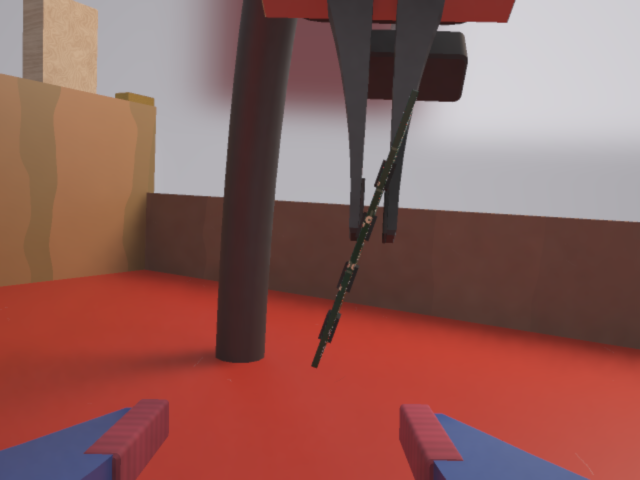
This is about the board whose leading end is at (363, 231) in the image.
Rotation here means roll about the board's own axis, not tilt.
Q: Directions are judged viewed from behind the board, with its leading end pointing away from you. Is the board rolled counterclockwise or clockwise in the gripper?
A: counterclockwise

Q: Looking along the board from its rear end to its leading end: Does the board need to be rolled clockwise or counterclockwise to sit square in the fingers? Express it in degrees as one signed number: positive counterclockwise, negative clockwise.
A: -17
